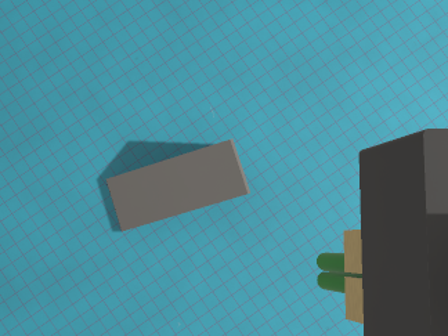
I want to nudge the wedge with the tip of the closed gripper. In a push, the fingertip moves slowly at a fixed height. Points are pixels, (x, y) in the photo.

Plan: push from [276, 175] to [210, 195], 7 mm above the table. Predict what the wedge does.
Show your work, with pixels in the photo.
In the photo, it goes mostly left.
The center of mass is at [191, 181].
The push's line passes below the center of mass.
Pushing left, below the center of mass, turns it clockwise.
Answer: It slides, and turns clockwise by about 20° (seen from above).
